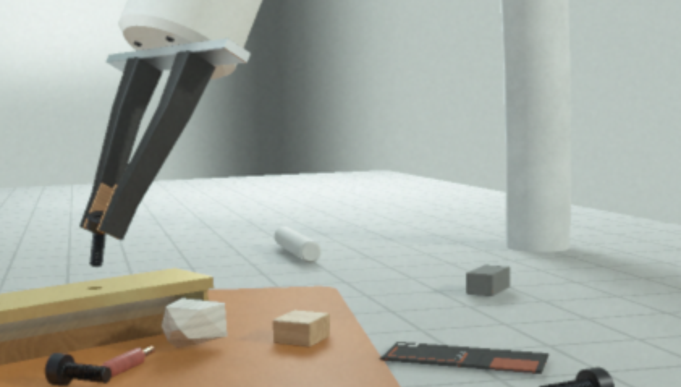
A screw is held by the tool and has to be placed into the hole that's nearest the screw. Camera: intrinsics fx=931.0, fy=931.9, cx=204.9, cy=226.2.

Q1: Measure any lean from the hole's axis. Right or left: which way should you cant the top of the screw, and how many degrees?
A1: Left, 8 degrees
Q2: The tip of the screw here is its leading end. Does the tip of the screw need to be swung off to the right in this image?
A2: Yes.
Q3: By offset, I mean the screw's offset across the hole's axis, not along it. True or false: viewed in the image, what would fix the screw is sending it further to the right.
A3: False
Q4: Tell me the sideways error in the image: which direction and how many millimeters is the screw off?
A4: Right, 1.4 mm
